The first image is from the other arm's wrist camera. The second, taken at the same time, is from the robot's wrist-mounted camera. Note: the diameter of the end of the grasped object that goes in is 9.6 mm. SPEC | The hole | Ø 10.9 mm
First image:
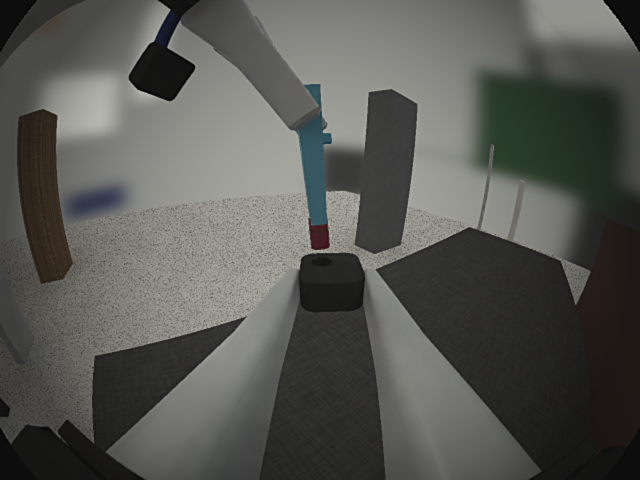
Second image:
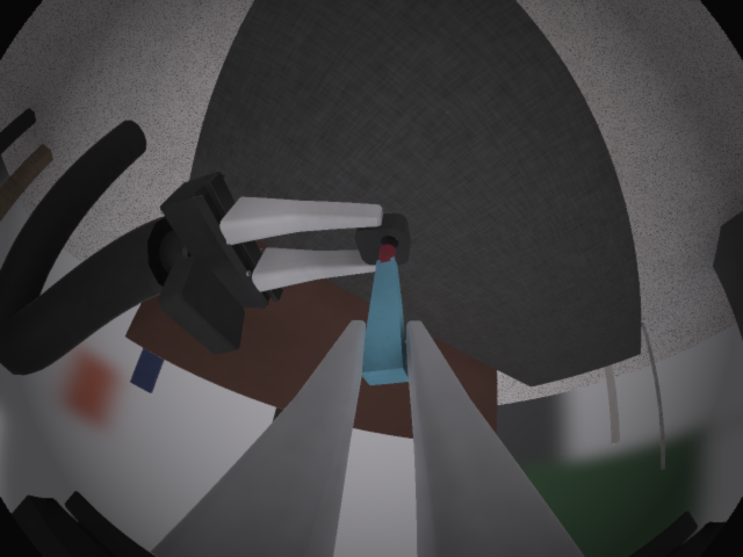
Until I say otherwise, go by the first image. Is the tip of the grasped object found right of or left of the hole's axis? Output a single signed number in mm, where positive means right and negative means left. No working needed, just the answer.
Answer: -1

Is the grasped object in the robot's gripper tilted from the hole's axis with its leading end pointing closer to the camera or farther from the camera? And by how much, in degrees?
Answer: closer, 9 degrees

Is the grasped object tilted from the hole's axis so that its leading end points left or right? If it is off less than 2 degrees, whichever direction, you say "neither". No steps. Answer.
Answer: right

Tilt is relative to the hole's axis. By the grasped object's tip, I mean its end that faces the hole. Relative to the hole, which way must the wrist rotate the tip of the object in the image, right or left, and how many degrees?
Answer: Left, 4 degrees
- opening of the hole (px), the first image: (322, 261)
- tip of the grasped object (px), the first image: (320, 247)
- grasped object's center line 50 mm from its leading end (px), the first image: (311, 147)
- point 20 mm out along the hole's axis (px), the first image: (321, 223)
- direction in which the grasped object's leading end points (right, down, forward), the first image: [0.09, 0.98, 0.20]
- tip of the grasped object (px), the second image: (387, 250)
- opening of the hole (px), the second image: (389, 242)
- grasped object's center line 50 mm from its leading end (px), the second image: (386, 317)
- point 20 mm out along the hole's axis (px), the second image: (384, 266)
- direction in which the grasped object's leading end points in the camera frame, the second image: [0.05, -0.69, 0.72]
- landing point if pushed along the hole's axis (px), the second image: (389, 242)
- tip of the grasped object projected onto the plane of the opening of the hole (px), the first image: (320, 261)

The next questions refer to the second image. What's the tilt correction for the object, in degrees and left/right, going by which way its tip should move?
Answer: 7° right

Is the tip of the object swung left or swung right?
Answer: It's swung left.
